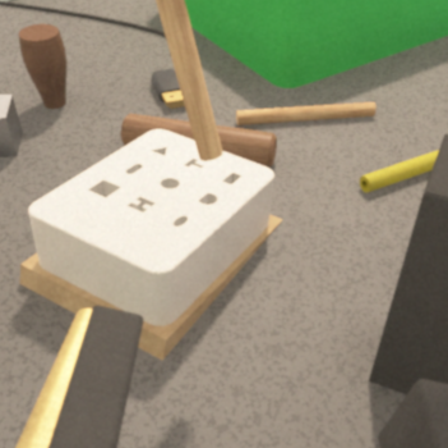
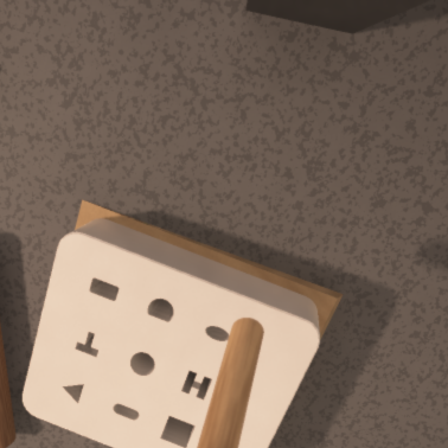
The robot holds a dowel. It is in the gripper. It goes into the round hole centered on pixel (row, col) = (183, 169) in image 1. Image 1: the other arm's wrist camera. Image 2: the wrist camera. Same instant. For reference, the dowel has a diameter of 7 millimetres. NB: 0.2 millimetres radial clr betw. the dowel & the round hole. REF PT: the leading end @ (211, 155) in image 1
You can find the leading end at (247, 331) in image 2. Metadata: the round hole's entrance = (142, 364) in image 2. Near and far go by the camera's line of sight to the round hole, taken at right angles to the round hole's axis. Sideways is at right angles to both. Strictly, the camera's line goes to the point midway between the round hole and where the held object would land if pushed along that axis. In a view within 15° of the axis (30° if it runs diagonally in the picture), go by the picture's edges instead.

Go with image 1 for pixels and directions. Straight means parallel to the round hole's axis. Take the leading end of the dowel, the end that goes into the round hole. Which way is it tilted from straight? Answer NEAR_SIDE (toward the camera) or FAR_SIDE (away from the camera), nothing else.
NEAR_SIDE
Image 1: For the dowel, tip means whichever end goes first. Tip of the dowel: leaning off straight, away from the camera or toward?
Toward
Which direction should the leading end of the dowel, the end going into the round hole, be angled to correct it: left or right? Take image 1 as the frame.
left
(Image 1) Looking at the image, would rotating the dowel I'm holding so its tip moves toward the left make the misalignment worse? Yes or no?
No
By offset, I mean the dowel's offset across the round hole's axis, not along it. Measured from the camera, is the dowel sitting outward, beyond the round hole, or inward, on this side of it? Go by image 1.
Inward
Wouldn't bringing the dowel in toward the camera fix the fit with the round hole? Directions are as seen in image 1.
No
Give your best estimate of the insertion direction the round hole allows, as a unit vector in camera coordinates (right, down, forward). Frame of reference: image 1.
[-0.07, 0.76, 0.65]
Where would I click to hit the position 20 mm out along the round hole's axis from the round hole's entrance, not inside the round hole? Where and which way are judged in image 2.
(125, 392)
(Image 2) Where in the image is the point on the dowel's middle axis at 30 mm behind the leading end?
(222, 428)
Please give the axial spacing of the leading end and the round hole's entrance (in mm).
33 mm
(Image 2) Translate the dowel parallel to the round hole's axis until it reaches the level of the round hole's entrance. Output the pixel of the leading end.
(256, 290)
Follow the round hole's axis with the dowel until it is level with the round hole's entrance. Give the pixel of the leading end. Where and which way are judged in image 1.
(208, 244)
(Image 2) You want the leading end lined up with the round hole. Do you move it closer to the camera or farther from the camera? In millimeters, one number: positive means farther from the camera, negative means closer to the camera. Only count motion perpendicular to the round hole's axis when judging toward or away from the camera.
33
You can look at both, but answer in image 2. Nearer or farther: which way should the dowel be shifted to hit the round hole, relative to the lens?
Farther
